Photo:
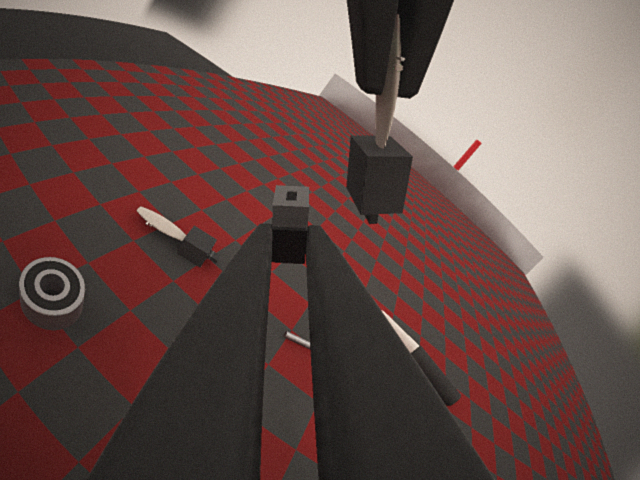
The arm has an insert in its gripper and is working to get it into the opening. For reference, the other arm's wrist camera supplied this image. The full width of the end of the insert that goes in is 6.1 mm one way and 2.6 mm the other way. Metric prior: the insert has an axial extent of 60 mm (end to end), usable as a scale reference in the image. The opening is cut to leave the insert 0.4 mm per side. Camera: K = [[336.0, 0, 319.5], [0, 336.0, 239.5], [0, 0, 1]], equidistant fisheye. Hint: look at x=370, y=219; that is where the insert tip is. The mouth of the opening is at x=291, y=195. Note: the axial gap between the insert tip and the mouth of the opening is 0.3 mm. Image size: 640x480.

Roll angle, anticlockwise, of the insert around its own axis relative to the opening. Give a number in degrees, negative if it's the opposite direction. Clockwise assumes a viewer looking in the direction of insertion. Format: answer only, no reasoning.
8

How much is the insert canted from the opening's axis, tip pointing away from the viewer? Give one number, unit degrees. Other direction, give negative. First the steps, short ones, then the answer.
Tip at x=370, y=219
30 mm back along its center line: x=382, y=124
If it were straight, that would be at x=386, y=124
The difference has a component of 0.7 px toward the viewer
At about 0.96 px/mm, that's 0.7 / 0.96 = 0.7 mm
Its back end leans asin(0.7 / 30) = 1° that way, so its tip points away from the viewer
Answer: 1

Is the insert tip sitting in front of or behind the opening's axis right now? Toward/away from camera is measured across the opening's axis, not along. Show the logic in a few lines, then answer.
Tip at x=370, y=219, opening at x=291, y=195
Gap along the axis ≈ 0.3 mm
Pushed straight in, it lands at x=370, y=219
Its miss has a component of 15.8 px toward the viewer
Scale that way ≈ 1.47 px/mm
Offset = 15.8 / 1.47 = 10.7 mm
Answer: in front

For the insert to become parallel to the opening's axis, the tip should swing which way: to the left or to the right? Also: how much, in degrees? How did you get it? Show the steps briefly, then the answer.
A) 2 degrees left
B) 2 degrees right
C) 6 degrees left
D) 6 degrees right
Tip at x=370, y=219
30 mm back along its center line: x=382, y=124
If it were straight, that would be at x=386, y=124
The difference has a component of 4.1 px to the left
At about 3.68 px/mm, that's 4.1 / 3.68 = 1.1 mm
Its back end leans asin(1.1 / 30) = 2° that way, so its tip points to the right
Answer: A

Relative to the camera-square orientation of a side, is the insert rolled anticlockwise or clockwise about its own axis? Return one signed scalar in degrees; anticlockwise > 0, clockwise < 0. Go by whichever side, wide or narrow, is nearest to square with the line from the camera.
21

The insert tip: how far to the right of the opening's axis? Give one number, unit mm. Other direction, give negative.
26.0

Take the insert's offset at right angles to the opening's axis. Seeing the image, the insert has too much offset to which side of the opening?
The right

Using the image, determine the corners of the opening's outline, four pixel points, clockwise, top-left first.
x=287, y=190, x=297, y=191, x=296, y=200, x=285, y=199

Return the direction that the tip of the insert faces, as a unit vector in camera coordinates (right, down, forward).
[-0.04, 0.82, 0.58]

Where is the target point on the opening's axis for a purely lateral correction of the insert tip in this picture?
x=291, y=194
